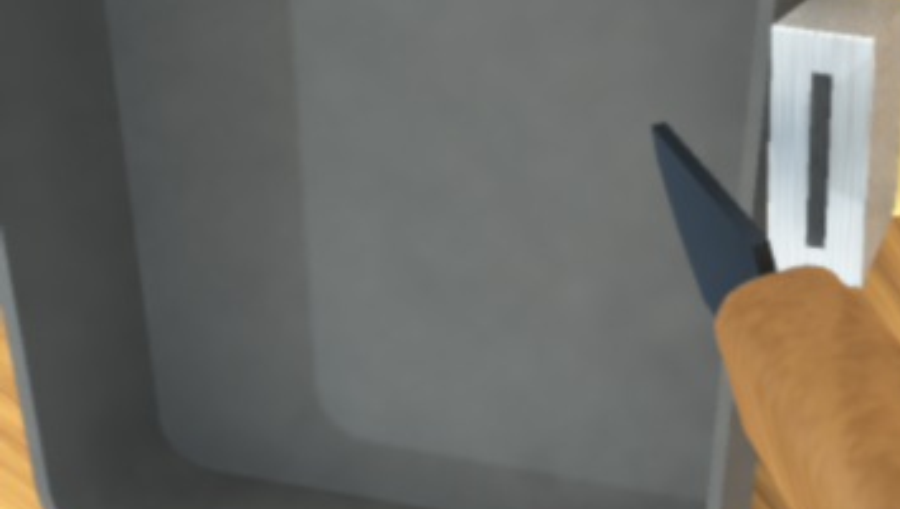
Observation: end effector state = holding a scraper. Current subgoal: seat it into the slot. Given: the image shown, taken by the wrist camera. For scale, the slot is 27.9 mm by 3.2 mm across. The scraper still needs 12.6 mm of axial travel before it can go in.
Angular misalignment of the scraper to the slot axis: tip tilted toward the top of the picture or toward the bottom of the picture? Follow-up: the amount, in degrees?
3° up
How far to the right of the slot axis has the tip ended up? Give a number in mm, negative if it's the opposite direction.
-18.8
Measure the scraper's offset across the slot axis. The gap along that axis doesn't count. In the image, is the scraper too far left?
Yes
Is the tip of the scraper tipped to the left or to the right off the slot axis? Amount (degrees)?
30° left
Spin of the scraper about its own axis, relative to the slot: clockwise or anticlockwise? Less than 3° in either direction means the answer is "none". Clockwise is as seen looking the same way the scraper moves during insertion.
anticlockwise
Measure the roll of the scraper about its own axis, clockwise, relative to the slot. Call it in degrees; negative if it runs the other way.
-15
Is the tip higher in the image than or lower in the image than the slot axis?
lower
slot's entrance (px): (818, 163)
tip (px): (671, 196)
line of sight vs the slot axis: 20°
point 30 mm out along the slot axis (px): (772, 229)
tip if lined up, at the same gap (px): (800, 188)
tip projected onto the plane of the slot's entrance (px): (697, 170)
